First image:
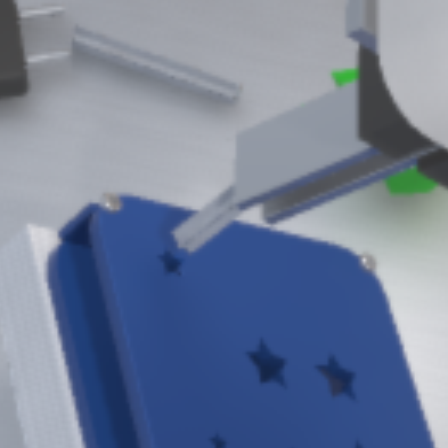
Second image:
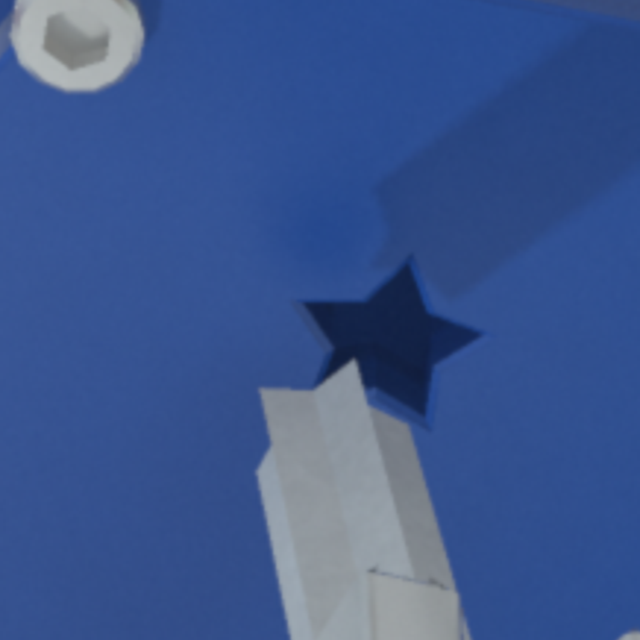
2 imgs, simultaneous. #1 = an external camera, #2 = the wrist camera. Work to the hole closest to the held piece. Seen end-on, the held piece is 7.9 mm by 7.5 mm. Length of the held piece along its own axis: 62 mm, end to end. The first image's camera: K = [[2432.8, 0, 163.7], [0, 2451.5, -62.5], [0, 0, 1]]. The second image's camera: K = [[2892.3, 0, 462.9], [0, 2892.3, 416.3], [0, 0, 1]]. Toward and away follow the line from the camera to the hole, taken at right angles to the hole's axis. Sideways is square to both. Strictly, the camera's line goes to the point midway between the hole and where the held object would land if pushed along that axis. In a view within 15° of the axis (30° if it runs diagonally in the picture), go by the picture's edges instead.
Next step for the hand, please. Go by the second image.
Swing the held piece's tail end 7° left, pivoting on its tip. Roll it 9° counterclockwise, as seen from its tail end. Shift the held piece 3.3 mm right and 1.4 mm away from the camera. Then guide it straight in.
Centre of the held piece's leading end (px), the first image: (181, 242)
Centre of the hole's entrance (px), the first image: (172, 262)
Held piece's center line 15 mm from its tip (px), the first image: (218, 212)
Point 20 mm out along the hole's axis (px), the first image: (216, 225)
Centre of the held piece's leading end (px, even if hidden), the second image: (324, 422)
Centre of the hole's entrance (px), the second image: (387, 348)
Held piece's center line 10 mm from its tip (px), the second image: (352, 535)
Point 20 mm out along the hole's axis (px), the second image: (398, 575)
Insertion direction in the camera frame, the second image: [-0.05, -0.55, 0.83]
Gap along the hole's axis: 8.9 mm
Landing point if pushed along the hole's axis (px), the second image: (323, 327)
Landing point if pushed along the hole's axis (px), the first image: (161, 258)

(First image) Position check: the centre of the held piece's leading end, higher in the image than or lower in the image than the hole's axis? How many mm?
2.6 mm higher

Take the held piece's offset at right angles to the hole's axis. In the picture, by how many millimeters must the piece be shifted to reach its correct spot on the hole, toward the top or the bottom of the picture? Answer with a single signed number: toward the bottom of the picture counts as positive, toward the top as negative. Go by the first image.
+2.6 mm
